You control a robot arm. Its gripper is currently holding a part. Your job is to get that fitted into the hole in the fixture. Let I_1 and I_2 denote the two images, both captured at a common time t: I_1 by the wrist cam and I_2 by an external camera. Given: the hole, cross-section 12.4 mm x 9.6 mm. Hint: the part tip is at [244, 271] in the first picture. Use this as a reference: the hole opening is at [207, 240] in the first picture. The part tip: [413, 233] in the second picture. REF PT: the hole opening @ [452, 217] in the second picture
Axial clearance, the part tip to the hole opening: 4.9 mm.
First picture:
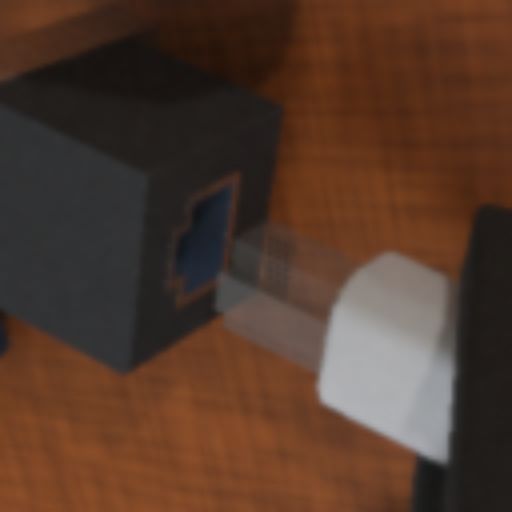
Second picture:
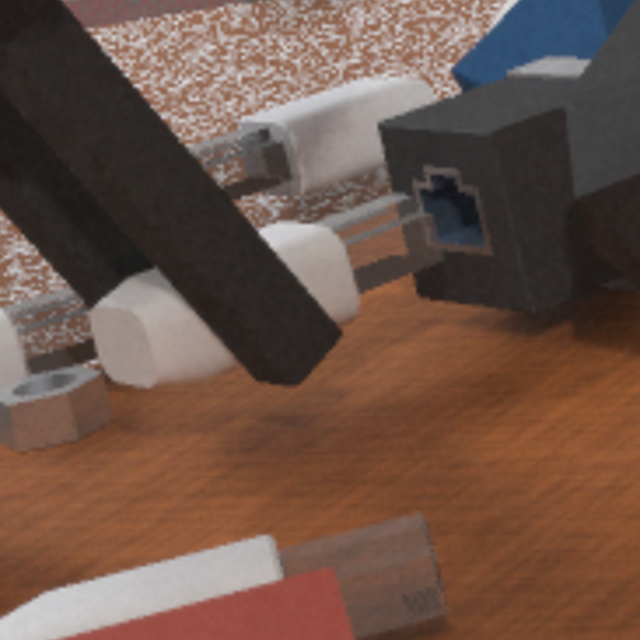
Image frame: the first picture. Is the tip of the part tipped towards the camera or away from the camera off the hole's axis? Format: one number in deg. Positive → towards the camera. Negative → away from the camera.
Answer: 0
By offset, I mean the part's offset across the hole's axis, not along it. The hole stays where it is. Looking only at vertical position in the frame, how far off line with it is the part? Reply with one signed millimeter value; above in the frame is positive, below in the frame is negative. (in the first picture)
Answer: -1.4 mm
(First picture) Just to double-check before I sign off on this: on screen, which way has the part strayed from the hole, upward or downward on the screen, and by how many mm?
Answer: Downward, 1.4 mm
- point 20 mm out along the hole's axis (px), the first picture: [355, 312]
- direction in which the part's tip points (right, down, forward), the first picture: [-0.86, -0.42, 0.30]
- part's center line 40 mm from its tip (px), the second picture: [149, 336]
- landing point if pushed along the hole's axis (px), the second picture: [444, 221]
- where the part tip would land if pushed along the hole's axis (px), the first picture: [209, 254]
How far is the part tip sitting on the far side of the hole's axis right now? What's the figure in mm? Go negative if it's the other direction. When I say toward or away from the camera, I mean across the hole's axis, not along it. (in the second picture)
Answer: 2.3
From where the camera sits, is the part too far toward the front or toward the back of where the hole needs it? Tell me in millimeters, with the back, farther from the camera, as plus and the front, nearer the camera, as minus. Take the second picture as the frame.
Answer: +2.3 mm
